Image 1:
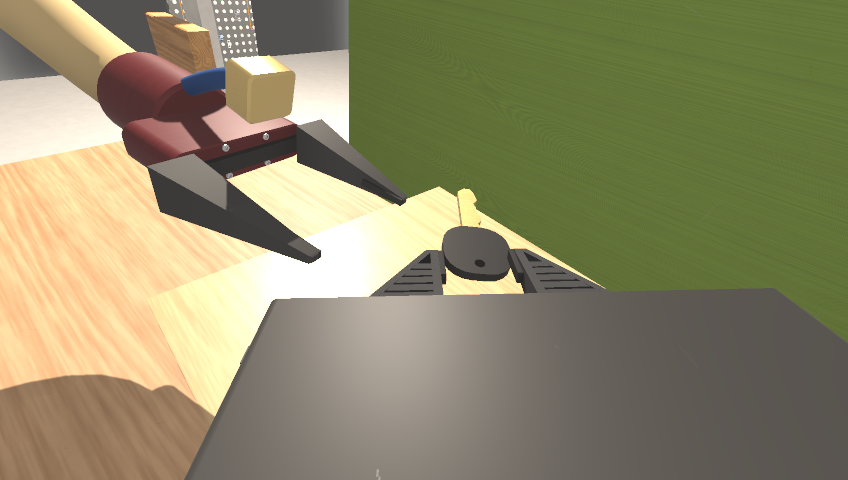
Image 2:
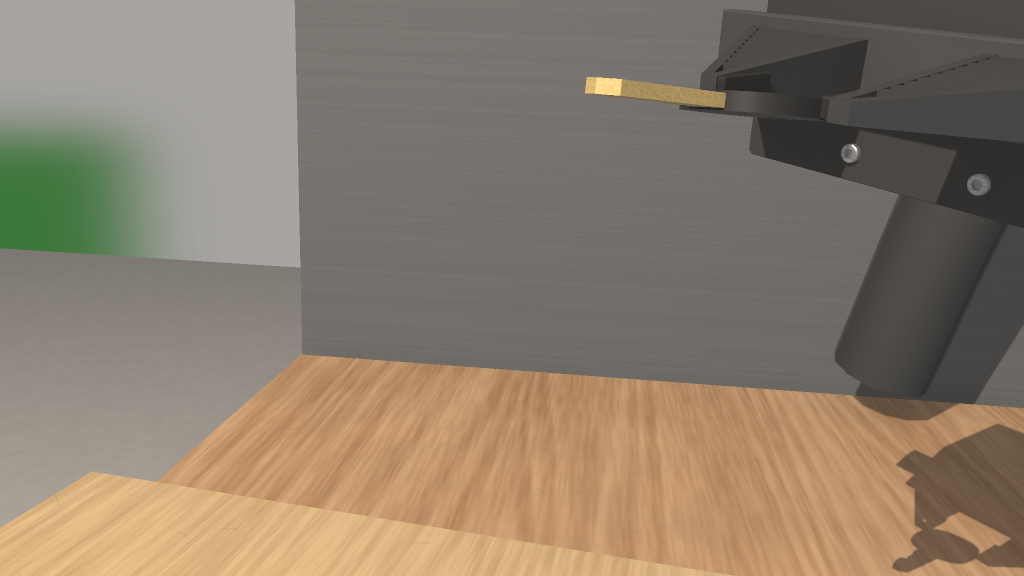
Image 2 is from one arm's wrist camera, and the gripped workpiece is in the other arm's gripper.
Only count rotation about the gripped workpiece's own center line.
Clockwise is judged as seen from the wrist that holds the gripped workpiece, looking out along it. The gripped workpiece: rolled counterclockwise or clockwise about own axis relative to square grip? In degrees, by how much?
8 deg clockwise
